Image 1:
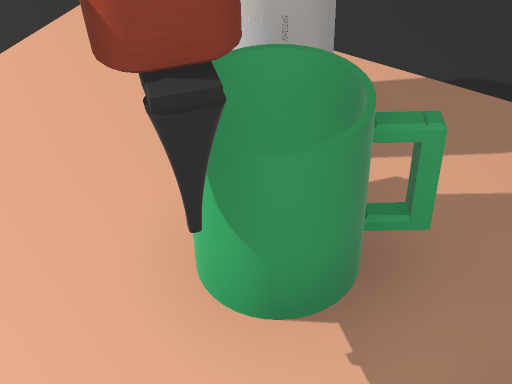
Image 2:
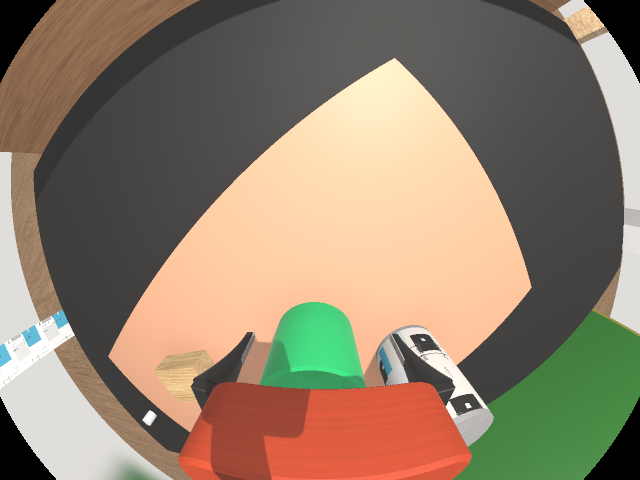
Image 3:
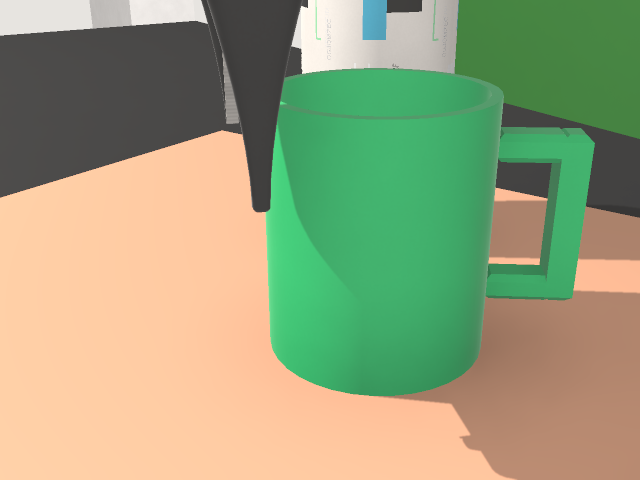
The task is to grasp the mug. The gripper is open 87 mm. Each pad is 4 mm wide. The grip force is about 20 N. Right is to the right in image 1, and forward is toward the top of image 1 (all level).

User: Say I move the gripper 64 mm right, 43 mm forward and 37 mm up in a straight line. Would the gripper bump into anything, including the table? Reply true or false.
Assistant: true
